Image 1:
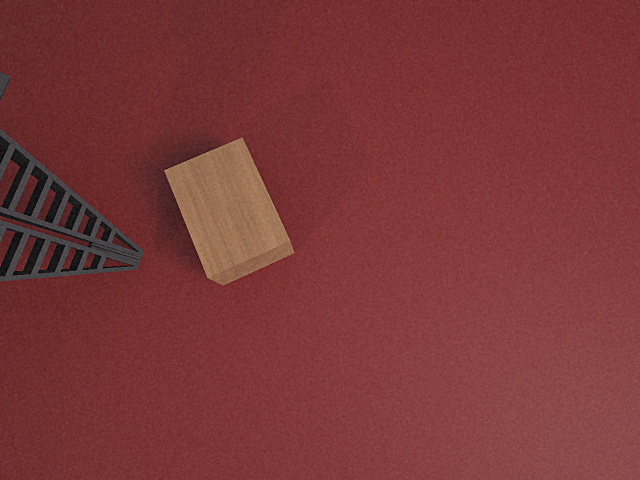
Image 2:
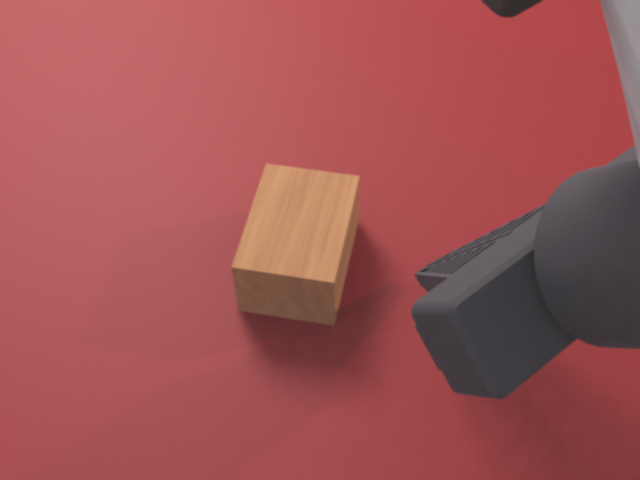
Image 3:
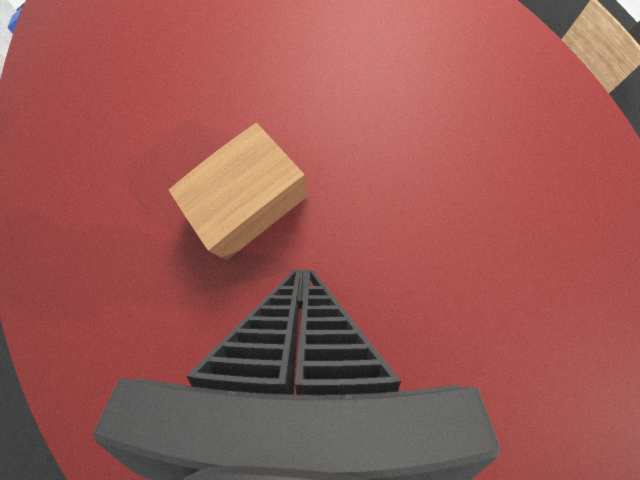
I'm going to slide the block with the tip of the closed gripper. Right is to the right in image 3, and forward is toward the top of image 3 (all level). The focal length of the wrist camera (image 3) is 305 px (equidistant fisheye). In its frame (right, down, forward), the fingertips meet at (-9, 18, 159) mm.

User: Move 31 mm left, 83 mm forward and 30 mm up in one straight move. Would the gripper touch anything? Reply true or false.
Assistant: true

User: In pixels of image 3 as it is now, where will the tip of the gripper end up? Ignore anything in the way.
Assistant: (244, 108)

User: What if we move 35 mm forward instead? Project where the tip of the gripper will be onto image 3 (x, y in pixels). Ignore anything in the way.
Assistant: (304, 210)

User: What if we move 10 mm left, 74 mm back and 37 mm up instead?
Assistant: (274, 438)

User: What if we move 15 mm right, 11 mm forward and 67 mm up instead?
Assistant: (336, 213)
